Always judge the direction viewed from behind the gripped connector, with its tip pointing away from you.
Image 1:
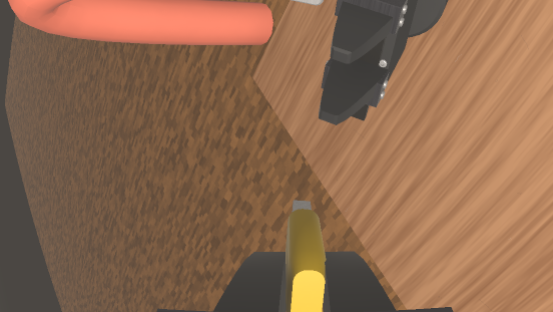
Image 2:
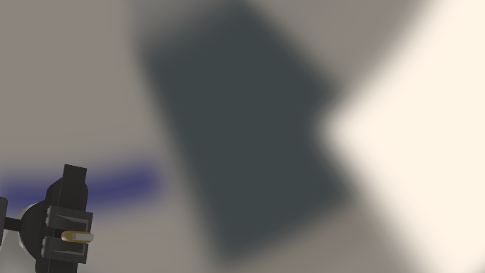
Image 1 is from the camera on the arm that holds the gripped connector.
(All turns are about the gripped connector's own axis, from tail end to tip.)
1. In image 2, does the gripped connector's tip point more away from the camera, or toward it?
Toward
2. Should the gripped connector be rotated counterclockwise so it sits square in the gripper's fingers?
Yes
